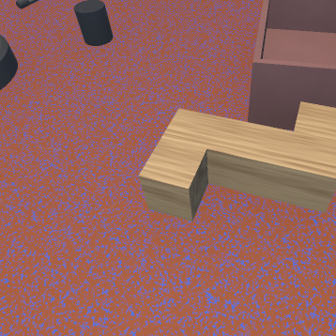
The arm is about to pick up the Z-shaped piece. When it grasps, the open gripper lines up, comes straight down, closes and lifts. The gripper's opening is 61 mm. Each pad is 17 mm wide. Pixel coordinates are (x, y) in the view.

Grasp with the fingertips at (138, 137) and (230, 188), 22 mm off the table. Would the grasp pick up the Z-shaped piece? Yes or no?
Yes
